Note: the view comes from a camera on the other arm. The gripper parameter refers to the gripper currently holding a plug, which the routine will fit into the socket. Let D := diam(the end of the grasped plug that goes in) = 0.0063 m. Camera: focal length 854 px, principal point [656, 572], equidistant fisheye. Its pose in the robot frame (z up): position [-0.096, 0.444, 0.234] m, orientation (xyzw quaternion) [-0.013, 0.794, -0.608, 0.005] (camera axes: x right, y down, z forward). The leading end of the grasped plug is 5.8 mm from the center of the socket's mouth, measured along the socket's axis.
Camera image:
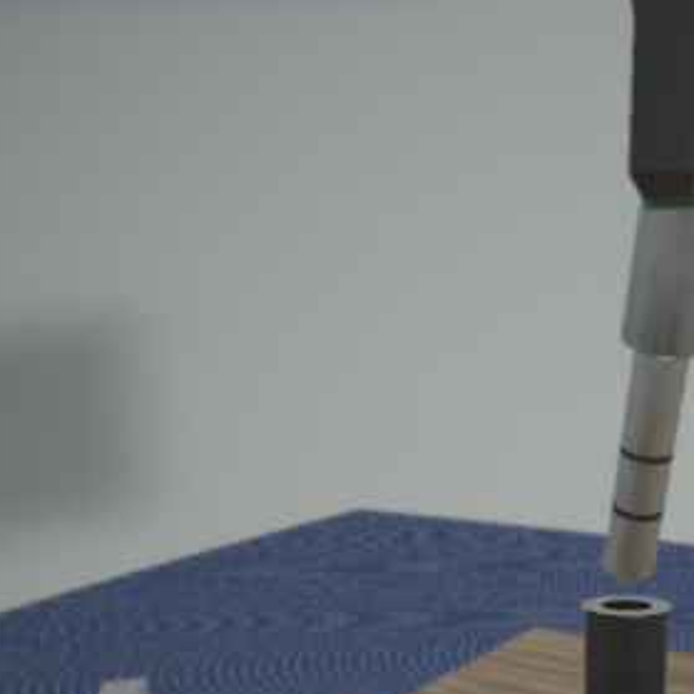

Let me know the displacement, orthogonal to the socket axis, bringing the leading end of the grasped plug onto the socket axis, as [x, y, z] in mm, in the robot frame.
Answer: [0.4, -6.6, -0.5]
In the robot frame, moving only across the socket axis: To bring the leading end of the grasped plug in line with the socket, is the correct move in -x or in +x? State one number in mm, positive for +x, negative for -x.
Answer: 0.4
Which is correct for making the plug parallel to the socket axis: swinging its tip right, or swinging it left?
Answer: Right
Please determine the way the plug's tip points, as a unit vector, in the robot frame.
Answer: [0.15, -0.27, -0.95]
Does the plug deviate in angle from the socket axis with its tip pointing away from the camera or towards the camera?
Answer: Away
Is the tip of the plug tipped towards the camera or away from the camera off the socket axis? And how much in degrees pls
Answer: Away, 21°
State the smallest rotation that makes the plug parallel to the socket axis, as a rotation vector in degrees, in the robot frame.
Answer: [20, 7, 1]
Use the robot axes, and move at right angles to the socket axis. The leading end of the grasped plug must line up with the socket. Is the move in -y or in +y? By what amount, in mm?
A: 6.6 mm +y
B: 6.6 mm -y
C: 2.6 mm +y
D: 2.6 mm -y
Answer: B
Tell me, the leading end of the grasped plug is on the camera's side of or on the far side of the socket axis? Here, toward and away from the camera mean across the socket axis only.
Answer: Camera's side
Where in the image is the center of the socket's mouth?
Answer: [626, 605]
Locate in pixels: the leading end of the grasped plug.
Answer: [627, 572]
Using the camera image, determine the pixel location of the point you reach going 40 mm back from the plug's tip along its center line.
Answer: [677, 257]
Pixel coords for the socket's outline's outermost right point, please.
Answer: [652, 606]
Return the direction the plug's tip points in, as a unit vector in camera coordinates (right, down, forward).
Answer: [-0.15, 0.85, 0.51]
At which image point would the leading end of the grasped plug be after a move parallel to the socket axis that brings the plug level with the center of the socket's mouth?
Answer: [626, 617]
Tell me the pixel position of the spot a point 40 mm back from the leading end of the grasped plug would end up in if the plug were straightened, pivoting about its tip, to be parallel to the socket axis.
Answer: [636, 255]
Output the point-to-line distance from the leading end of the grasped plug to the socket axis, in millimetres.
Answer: 6.6 mm
